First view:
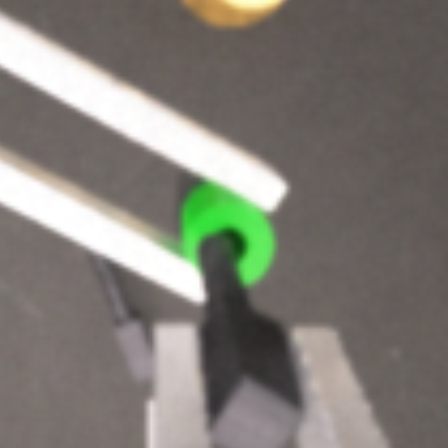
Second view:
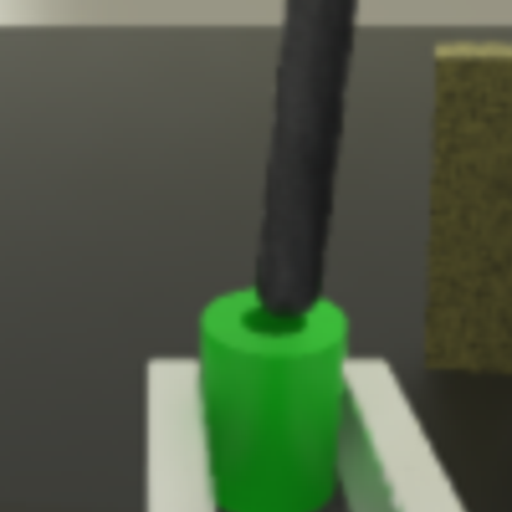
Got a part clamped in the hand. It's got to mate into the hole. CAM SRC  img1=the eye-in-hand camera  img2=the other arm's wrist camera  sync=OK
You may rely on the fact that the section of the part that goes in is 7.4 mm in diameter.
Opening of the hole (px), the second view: (274, 320)
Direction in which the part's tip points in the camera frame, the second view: [-0.07, 0.94, 0.33]
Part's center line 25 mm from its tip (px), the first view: (226, 300)
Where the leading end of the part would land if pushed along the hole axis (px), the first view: (212, 241)
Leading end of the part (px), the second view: (284, 317)
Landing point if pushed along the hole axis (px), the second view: (283, 334)
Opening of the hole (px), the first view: (229, 246)
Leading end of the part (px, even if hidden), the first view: (212, 244)
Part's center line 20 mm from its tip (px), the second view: (305, 142)
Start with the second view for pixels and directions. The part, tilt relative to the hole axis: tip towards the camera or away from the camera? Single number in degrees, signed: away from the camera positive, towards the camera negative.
-5
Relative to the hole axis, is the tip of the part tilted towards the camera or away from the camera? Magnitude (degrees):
5 degrees towards
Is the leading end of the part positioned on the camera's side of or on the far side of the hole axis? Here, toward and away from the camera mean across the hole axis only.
Camera's side
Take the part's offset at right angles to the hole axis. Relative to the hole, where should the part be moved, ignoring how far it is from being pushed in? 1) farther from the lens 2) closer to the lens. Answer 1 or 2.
1
